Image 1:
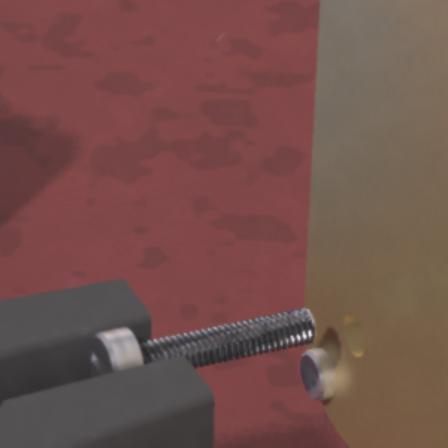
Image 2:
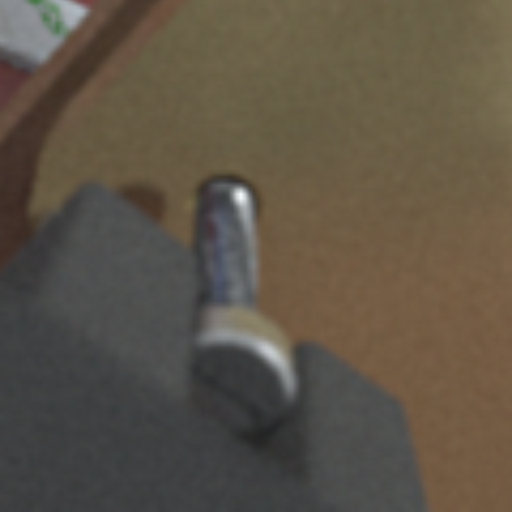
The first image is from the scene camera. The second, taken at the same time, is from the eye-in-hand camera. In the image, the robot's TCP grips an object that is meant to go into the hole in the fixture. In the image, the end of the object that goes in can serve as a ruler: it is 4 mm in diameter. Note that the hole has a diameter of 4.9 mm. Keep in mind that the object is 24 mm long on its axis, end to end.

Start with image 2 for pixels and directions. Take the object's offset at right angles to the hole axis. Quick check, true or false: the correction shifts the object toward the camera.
False
